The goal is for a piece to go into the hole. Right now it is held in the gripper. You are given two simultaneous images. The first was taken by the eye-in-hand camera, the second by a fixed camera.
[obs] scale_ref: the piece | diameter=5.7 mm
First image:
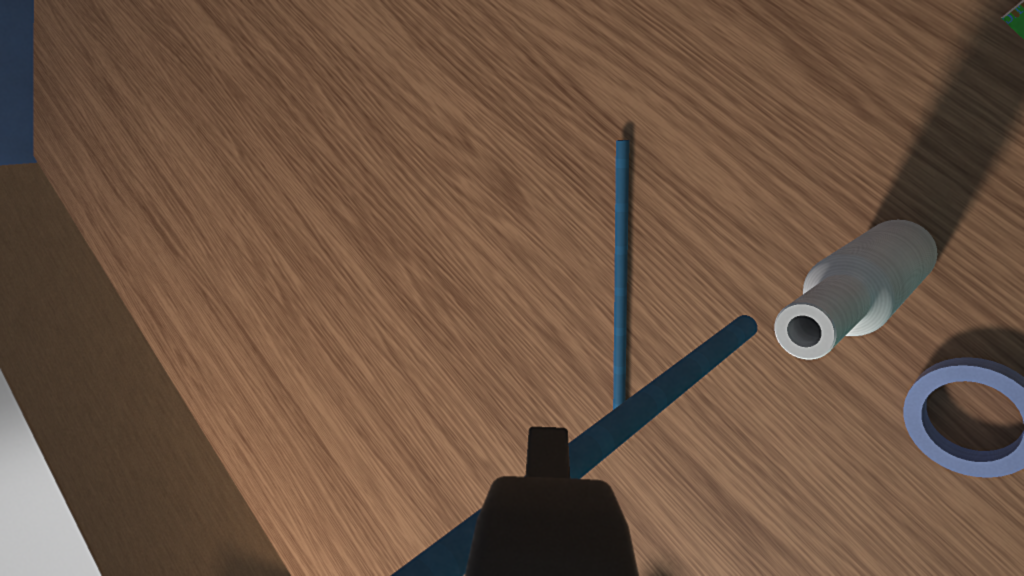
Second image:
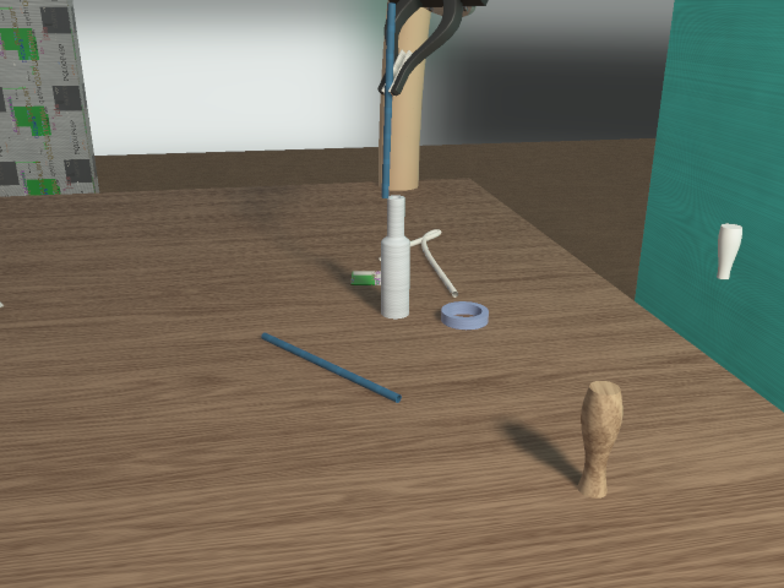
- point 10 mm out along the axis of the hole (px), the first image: [789, 343]
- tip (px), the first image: [745, 326]
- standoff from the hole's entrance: 2.1 mm
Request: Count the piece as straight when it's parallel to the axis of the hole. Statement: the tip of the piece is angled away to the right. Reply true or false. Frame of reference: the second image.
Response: false
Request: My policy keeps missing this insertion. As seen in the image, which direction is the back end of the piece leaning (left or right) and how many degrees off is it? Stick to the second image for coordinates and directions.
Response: Right, 2 degrees
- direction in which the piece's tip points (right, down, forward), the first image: [0.65, -0.26, 0.71]
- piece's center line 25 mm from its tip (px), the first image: [700, 361]
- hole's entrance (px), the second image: [395, 197]
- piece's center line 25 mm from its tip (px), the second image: [386, 165]
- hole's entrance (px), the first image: [804, 331]
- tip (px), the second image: [385, 197]
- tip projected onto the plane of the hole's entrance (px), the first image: [749, 323]
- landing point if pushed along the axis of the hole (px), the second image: [385, 200]
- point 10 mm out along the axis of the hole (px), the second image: [395, 184]
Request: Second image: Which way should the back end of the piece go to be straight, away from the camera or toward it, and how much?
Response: Away from the camera, 2 degrees.
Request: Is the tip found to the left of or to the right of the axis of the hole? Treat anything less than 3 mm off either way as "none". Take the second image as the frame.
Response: left
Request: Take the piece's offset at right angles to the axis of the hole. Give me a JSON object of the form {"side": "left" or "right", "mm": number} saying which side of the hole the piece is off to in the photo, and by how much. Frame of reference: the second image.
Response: {"side": "left", "mm": 8.4}
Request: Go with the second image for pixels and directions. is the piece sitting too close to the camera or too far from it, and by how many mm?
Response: too close to the camera, 9.8 mm
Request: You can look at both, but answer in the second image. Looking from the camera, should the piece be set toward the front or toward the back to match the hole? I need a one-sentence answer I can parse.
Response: It should be set toward the back.
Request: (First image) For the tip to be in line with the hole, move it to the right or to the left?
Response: right
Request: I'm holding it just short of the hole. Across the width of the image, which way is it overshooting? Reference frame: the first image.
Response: To the left.
